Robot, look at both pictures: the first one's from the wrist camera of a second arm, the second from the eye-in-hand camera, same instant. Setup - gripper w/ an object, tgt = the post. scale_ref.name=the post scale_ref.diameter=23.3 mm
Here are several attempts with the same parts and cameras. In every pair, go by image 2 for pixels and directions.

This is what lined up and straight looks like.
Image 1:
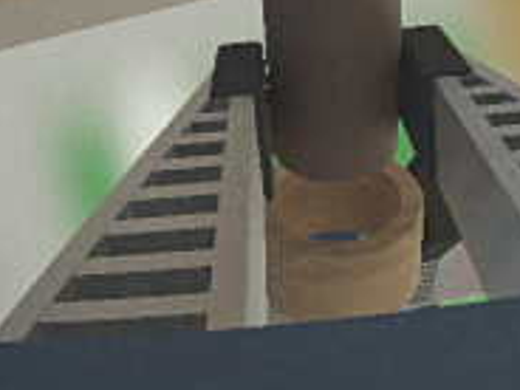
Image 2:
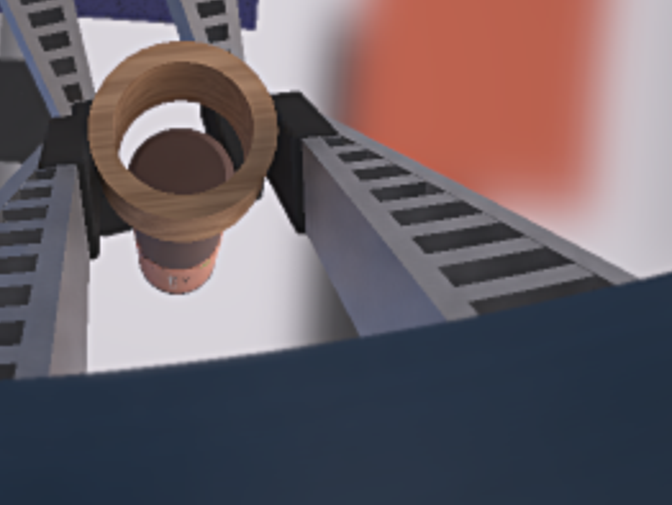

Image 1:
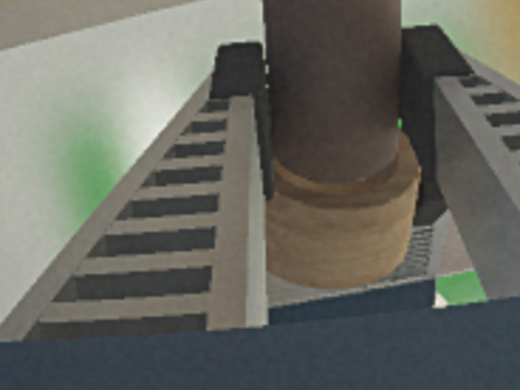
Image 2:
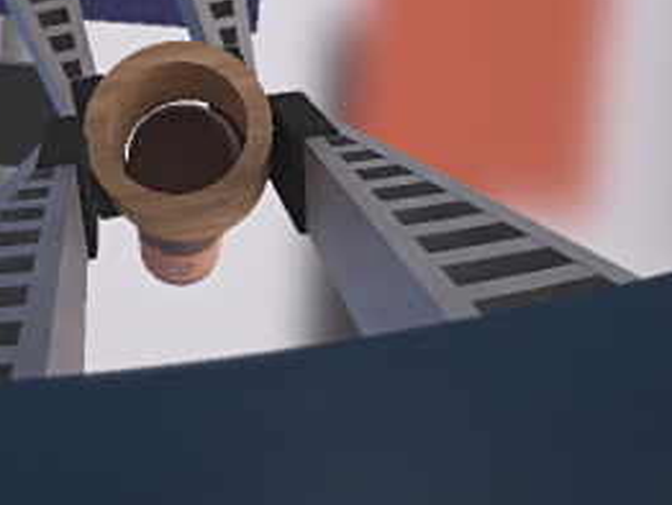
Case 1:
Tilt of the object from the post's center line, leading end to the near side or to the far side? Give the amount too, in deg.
far side, 1°
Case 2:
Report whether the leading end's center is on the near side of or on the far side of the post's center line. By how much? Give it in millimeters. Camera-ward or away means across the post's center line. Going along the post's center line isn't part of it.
near side, 2.0 mm
